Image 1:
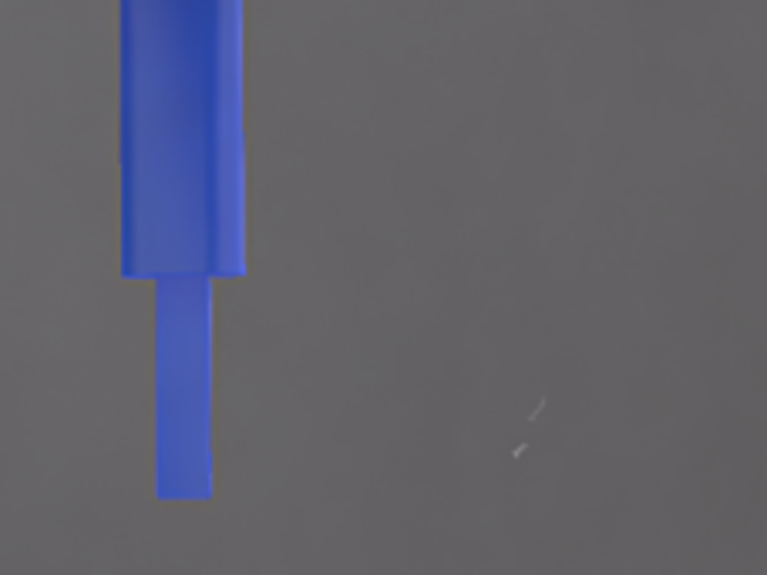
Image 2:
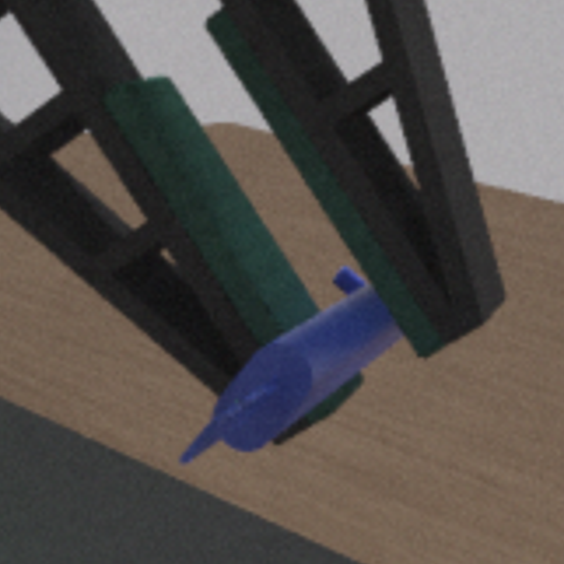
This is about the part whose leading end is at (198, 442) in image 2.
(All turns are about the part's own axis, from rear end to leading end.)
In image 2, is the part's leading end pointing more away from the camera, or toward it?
toward
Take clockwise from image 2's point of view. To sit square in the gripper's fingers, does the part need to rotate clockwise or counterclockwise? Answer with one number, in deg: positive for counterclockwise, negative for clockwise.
-18
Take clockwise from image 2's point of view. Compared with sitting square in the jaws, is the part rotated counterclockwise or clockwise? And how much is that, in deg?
counterclockwise, 18°
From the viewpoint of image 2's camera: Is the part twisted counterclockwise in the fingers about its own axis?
yes
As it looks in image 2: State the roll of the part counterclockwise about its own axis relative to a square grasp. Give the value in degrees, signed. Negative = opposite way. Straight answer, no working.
18
